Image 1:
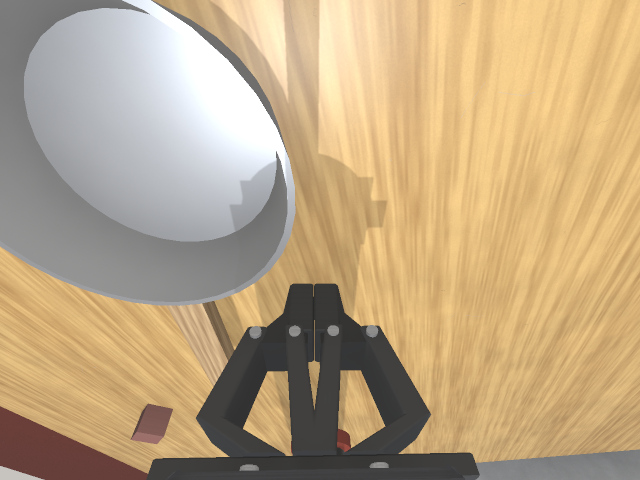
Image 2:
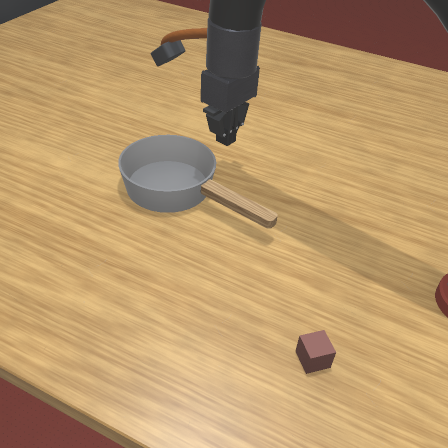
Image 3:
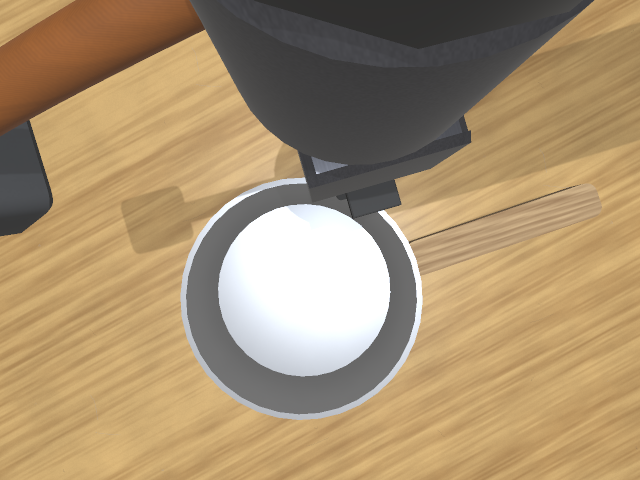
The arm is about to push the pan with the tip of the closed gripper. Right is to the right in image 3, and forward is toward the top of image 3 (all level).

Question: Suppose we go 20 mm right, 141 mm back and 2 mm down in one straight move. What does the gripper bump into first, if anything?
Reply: Nothing
